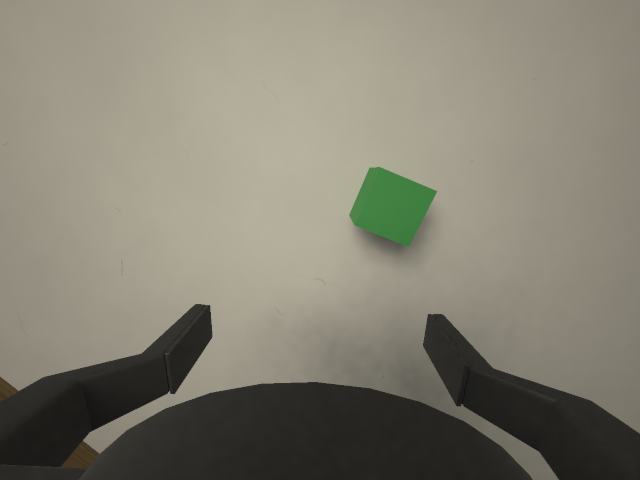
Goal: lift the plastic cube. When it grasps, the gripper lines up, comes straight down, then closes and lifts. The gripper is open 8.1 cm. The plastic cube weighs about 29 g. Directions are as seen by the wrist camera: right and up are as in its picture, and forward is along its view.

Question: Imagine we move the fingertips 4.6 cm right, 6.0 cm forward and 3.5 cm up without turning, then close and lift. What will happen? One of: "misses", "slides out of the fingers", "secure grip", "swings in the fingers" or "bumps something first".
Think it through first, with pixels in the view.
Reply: Open fingertips: (328, 233) and (462, 239)
Their height above the table: 1.2 cm
Way in: clear.
The fingers overlap it by 1.9 cm from their tips.
They meet a corner or a slope.
That's too steep for friction to hold.
Answer: slides out of the fingers

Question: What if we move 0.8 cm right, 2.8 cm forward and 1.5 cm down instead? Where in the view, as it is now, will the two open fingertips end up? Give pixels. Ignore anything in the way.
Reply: (252, 333) and (418, 340)

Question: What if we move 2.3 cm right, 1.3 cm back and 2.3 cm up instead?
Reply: (264, 263) and (510, 273)

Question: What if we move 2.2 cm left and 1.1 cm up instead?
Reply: (154, 290) and (367, 299)

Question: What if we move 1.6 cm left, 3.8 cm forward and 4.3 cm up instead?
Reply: (211, 215) and (366, 222)
